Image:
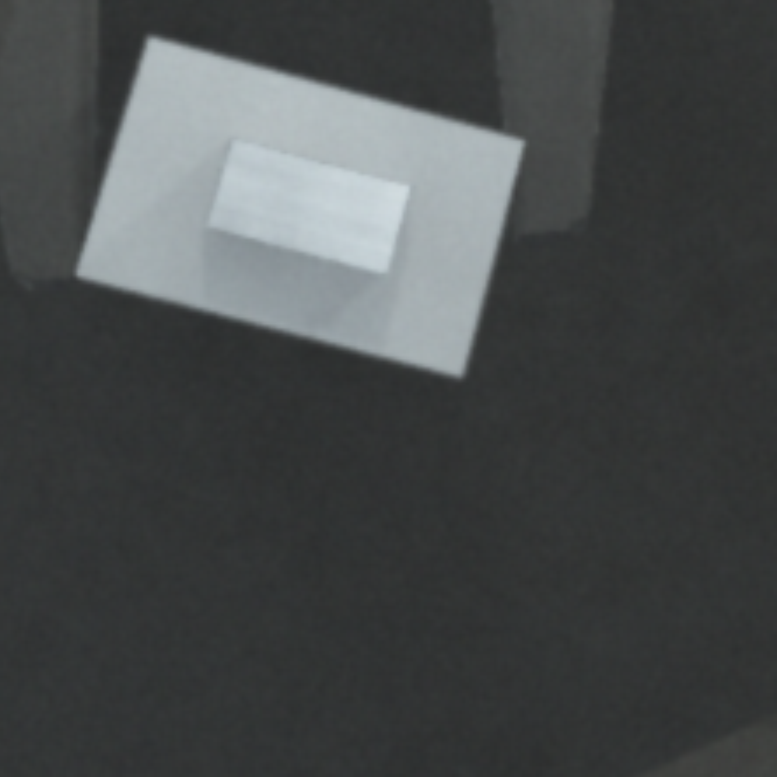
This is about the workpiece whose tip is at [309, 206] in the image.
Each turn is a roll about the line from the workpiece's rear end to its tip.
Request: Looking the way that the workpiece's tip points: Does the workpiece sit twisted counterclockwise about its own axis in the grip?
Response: Yes
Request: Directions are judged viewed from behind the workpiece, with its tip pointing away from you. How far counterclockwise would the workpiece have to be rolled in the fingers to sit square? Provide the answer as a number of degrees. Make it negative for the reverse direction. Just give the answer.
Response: -20.2
